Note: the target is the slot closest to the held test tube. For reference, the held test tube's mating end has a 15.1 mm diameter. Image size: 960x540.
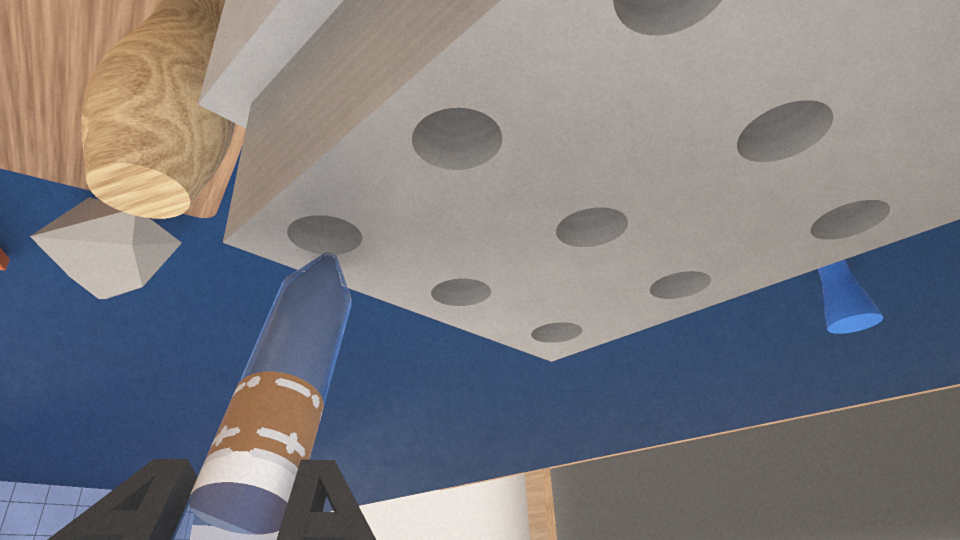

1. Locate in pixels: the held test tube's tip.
(329, 258)
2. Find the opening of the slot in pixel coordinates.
(325, 236)
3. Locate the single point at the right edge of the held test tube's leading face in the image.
(337, 260)
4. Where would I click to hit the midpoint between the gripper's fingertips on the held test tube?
(248, 469)
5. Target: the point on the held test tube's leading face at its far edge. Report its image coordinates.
(328, 264)
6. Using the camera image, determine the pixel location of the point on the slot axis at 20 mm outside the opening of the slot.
(316, 319)
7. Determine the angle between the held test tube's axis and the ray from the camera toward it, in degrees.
41
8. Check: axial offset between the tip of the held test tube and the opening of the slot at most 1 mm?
yes
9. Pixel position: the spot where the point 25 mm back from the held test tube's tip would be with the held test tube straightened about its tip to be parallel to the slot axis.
(319, 361)
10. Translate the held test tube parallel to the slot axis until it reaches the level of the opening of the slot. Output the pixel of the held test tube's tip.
(329, 255)
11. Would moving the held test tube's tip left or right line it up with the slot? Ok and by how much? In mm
1.4 mm left
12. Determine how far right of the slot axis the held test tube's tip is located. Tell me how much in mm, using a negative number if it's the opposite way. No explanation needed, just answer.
1.4
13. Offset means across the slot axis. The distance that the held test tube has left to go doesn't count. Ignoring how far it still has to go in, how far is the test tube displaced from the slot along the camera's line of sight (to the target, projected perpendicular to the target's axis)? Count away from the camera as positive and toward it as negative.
+8.1 mm
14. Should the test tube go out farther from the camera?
No
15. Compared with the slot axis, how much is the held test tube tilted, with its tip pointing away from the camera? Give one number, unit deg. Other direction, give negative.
20
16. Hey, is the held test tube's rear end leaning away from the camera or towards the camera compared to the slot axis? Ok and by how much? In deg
20° towards
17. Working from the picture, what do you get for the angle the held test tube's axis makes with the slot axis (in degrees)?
22
